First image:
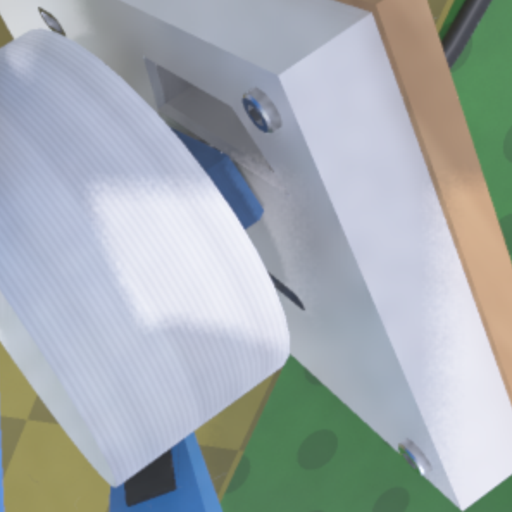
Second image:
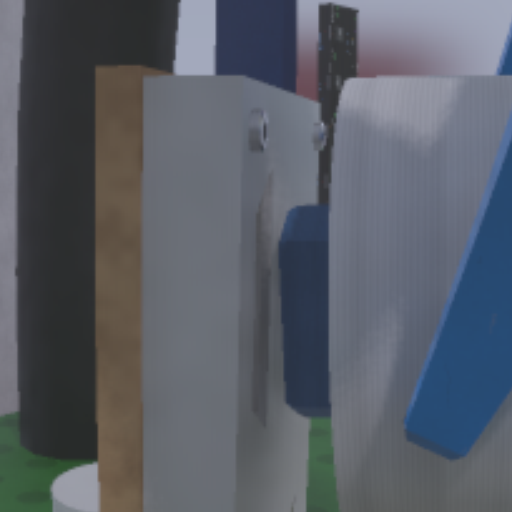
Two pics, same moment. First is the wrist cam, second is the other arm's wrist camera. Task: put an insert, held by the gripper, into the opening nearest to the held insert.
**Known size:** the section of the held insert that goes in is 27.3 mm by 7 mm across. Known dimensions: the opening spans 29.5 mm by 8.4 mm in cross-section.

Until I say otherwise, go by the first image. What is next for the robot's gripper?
Swing the insert's tail end 4.6° away from the viewer, pivoting on its leading end. Roll it 2.5° clockwise, as seen from its tail end. Shift the insert 4 mm toward the top of the picture and 5 mm toward the viewer. Then push it straight in.
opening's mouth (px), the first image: (200, 114)
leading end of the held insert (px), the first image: (195, 156)
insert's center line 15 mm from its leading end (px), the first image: (95, 223)
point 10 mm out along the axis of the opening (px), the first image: (130, 161)
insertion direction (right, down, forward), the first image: [0.83, -0.55, 0.11]
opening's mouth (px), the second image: (262, 306)
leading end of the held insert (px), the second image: (287, 319)
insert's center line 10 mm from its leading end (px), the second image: (368, 320)
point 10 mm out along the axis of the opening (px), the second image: (348, 311)
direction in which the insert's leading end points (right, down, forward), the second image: [-0.96, -0.03, 0.28]
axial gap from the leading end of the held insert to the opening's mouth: 2 mm
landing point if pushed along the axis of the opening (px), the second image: (270, 318)
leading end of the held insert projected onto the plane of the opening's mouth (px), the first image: (209, 147)
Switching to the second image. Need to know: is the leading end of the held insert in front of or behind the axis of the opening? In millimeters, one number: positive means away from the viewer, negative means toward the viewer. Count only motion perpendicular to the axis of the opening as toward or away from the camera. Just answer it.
6
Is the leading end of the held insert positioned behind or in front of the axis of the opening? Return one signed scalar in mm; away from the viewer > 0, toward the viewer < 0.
6
